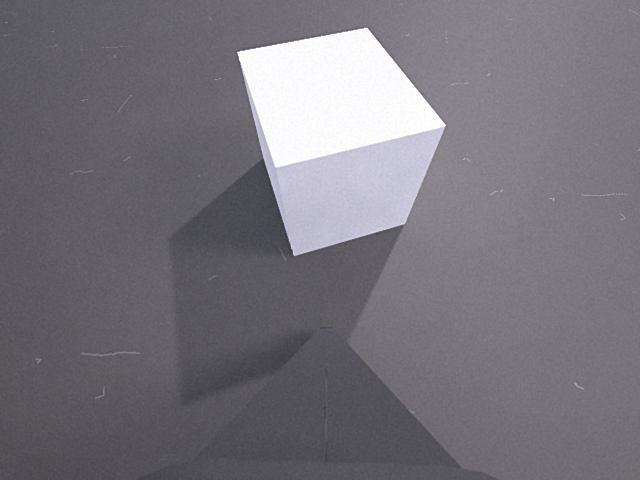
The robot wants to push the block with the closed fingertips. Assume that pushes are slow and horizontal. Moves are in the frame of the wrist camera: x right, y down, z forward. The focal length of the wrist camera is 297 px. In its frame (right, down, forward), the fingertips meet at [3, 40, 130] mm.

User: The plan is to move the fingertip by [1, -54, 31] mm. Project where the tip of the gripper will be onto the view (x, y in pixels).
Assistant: [328, 215]

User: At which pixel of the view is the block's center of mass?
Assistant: [329, 146]

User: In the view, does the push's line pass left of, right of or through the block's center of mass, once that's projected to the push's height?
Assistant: Through it

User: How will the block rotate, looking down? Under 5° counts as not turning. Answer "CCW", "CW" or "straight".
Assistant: straight

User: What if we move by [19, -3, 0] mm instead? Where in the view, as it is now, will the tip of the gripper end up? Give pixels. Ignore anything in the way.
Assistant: [370, 325]
